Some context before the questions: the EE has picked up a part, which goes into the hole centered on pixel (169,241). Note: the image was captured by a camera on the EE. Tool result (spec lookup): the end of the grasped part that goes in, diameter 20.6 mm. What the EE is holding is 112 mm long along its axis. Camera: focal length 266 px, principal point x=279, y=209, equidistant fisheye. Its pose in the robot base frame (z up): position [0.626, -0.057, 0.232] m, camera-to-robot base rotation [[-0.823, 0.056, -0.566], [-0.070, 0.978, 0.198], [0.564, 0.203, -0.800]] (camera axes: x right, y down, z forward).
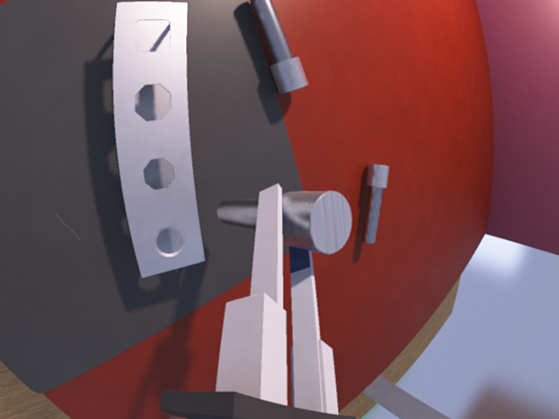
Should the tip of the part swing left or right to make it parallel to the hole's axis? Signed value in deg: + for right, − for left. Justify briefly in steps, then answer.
Tip at x=228, y=211
50 mm back along its center line: x=261, y=215
If it were straight, that would be at x=259, y=227
The difference has a component of 3.5 px right
At about 1.33 px/mm, that's 3.5 / 1.33 = 2.6 mm
Its tail end leans asin(2.6 / 50) = 3° that way, so its tip points left
=> +3
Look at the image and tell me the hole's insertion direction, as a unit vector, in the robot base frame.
[0.00, 0.00, -1.00]
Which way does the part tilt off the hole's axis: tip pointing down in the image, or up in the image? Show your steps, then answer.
Tip at x=228, y=211
50 mm back along its center line: x=261, y=215
If it were straight, that would be at x=259, y=227
The difference has a component of 11.3 px up in the image
At about 1.45 px/mm, that's 11.3 / 1.45 = 7.8 mm
Its tail end leans asin(7.8 / 50) = 9° that way, so its tip points down in the image
=> down
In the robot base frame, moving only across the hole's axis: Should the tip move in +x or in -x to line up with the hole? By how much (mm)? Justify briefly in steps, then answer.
Move right ≈ -51.0 mm, along [-1.00, -0.09, 0.00]
Move down in the image ≈ 16.8 mm, along [-0.09, 1.00, 0.00]
x: -51.0 × -1.0 + 16.8 × -0.09 = 49.5 mm
=> +x, 49.5 mm
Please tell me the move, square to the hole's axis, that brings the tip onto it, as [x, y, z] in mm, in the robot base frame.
[49.3, 21.0, 0.0]
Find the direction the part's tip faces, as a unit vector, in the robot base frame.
[0.04, 0.16, -0.99]
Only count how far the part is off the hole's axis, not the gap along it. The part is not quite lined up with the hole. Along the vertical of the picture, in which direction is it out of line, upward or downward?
Upward
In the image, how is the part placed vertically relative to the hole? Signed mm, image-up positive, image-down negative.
+16.8 mm
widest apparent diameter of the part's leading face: 25 px
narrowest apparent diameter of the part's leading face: 22 px
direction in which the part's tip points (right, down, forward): [-0.60, -0.04, 0.80]
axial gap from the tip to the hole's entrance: 1.8 mm
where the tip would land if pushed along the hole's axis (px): x=227, y=211
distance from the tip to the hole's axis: 53.6 mm
